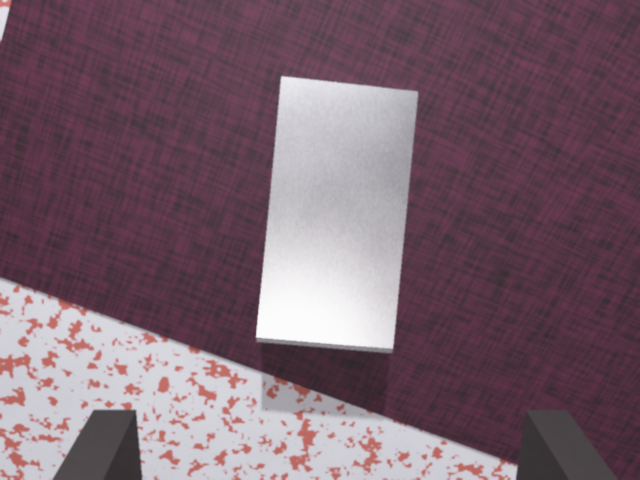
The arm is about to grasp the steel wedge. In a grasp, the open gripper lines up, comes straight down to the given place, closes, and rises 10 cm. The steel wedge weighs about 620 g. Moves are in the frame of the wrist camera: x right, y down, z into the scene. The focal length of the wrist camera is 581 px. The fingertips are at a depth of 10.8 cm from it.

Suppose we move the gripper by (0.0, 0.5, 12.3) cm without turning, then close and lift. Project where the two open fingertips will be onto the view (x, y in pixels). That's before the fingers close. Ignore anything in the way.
(236, 346) and (413, 347)

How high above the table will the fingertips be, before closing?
1.6 cm

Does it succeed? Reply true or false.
false
